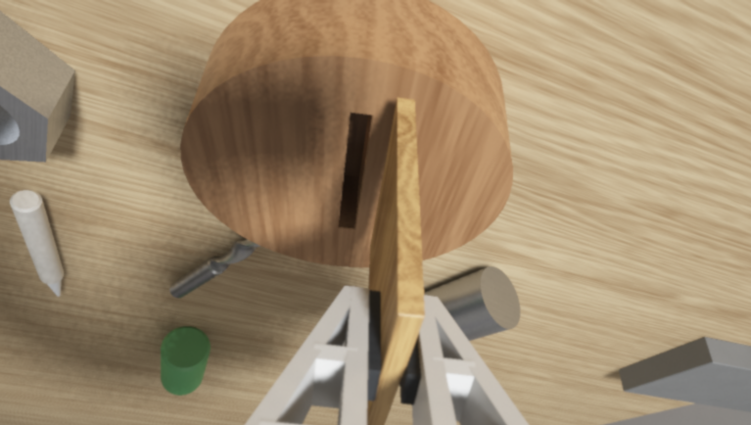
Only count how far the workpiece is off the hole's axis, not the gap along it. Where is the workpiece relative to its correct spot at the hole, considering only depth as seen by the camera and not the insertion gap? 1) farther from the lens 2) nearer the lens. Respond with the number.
2

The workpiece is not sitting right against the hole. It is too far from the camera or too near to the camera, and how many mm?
Too near to the camera, by 12 mm.

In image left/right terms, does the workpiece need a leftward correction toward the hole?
Yes

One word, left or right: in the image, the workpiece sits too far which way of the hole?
right

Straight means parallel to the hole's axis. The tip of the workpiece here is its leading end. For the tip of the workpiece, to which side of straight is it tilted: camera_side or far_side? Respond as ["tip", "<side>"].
["tip", "far_side"]

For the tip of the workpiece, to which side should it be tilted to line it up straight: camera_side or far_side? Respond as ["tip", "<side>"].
["tip", "camera_side"]

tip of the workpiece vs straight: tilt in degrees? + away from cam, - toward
+9.7°
